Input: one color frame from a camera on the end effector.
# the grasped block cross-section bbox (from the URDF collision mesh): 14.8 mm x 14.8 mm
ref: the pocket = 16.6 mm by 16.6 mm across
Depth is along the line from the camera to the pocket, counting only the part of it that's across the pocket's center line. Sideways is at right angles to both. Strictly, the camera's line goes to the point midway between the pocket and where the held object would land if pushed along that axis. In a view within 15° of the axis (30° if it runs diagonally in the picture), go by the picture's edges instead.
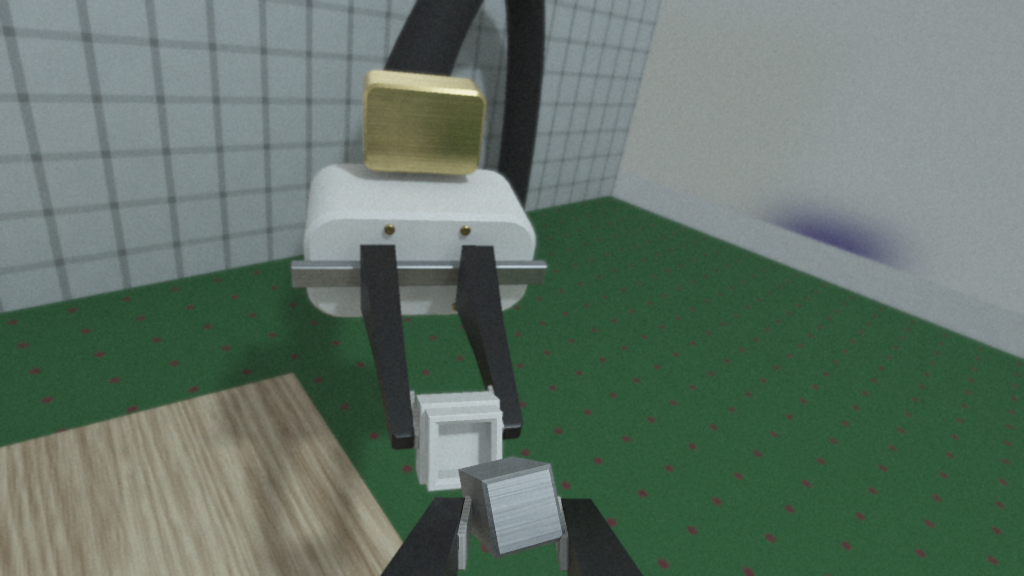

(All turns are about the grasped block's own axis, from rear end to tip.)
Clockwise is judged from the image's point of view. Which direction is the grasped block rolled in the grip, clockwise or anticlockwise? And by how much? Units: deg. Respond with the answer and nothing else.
12.4° anticlockwise
